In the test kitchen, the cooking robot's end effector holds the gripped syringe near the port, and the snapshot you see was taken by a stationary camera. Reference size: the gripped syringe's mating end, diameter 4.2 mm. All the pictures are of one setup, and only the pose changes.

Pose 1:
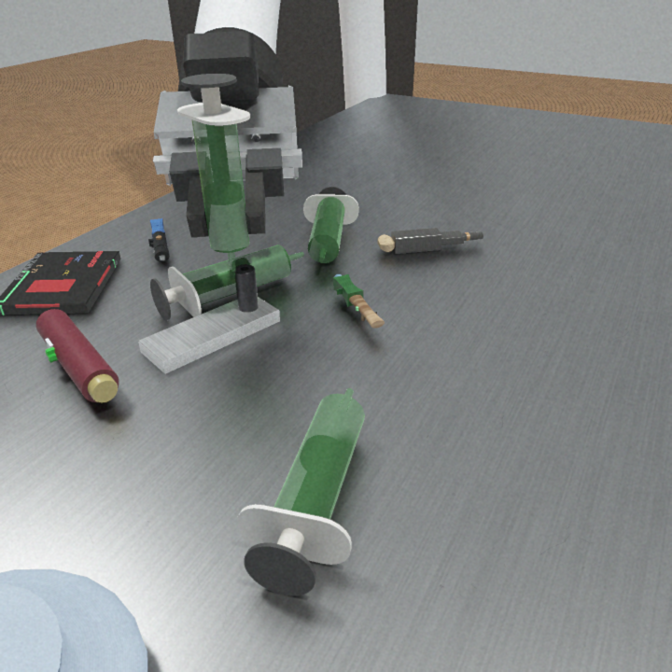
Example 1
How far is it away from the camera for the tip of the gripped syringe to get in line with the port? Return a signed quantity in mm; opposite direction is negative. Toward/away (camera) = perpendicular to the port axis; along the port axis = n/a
3.1
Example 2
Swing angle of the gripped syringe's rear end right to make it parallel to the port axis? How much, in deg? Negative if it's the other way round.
0.6
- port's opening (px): [244, 268]
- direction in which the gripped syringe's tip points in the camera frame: [0.02, 0.83, 0.55]

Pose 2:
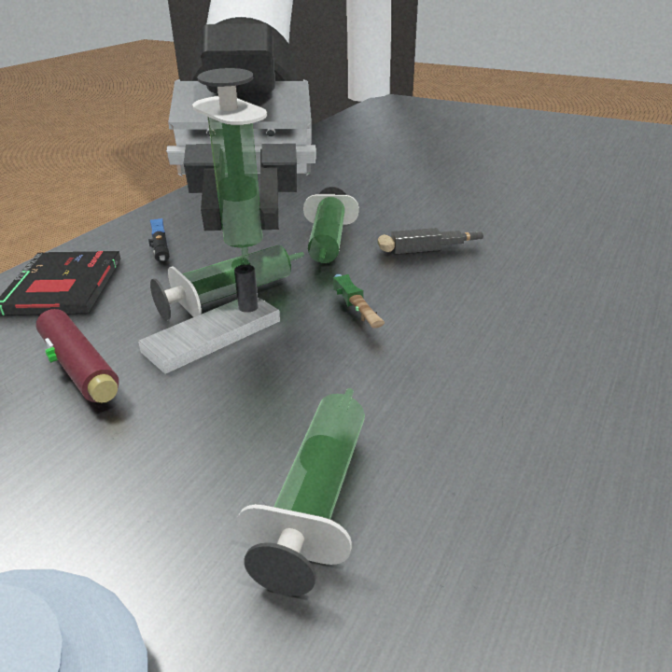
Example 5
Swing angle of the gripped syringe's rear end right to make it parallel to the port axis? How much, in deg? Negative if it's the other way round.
0.4
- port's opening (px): [244, 268]
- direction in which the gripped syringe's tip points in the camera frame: [0.01, 0.80, 0.61]

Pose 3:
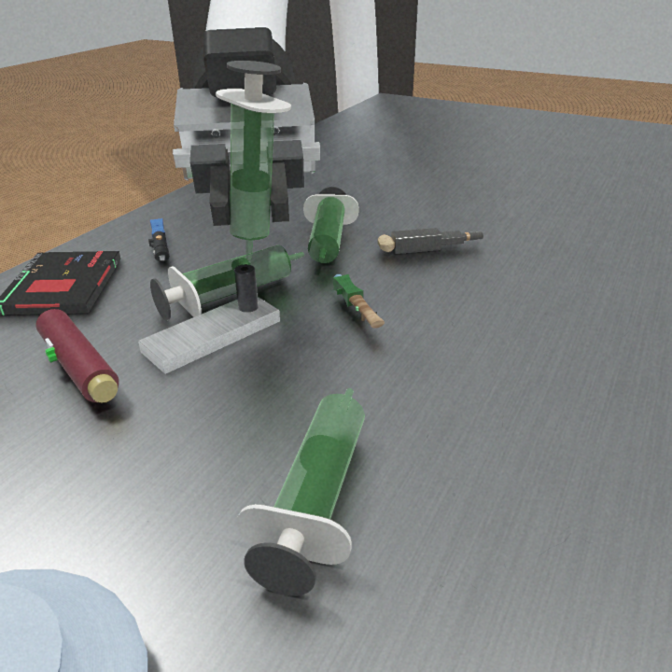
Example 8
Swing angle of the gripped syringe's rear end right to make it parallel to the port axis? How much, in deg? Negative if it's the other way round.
-6.5
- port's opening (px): [244, 268]
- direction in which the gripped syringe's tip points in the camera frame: [-0.10, 0.84, 0.53]
